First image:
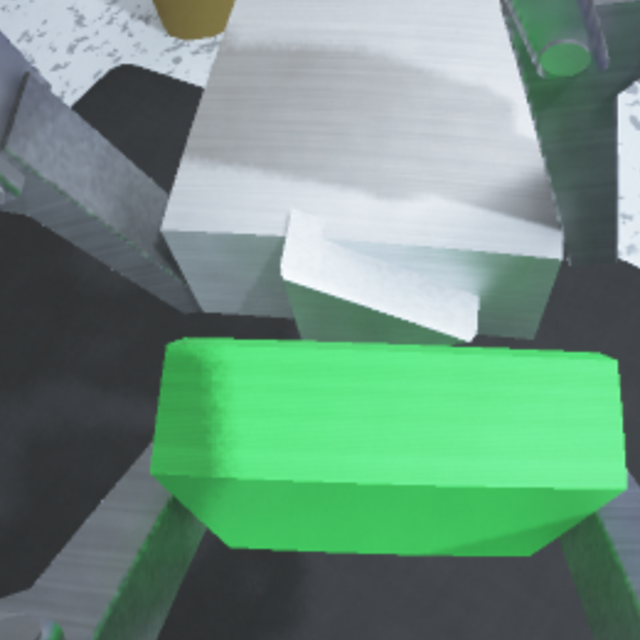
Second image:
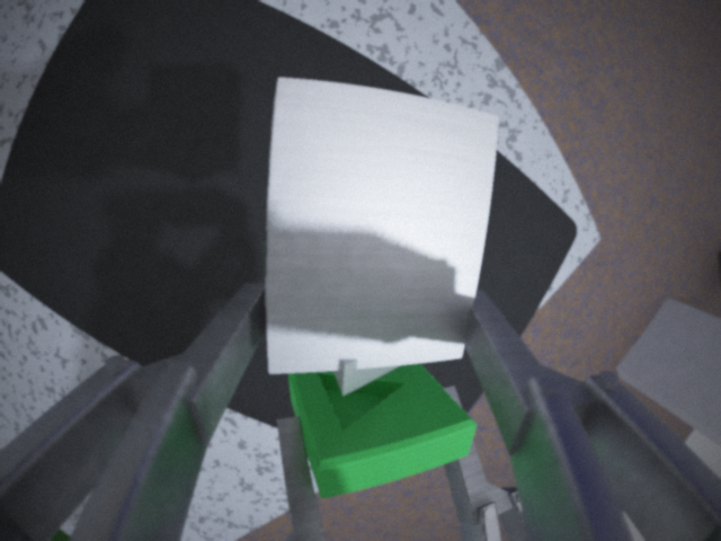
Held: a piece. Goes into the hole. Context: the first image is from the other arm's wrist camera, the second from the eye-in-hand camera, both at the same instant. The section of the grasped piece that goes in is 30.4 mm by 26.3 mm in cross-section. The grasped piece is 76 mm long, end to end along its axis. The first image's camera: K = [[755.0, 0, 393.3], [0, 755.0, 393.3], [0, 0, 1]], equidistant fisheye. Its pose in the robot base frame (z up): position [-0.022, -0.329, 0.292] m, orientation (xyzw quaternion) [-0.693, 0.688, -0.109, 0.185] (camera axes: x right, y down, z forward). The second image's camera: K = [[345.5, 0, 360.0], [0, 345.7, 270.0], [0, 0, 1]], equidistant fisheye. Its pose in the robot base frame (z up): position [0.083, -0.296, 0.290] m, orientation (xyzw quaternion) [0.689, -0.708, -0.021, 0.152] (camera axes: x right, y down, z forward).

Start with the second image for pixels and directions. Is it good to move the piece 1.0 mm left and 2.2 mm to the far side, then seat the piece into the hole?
No. Tilt the piece's rear end 4° left, pivoting on its tip. Turn it 3° counterclockwise, as seen from its rear end. Then make that move, and slide it straight in.
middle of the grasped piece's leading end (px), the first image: (354, 331)
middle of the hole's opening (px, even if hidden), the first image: (349, 417)
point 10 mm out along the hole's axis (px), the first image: (352, 352)
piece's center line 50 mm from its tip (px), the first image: (390, 79)
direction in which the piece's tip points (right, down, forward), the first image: [-0.10, 0.93, -0.35]
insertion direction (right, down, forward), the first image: [-0.02, 0.94, -0.35]
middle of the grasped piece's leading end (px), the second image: (358, 365)
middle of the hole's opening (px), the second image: (355, 392)
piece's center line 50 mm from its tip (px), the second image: (374, 200)
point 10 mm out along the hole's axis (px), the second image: (355, 367)
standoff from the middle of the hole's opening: 12.3 mm
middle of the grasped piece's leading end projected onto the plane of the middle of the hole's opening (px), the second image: (358, 396)
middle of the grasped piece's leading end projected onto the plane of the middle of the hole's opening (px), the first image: (350, 412)
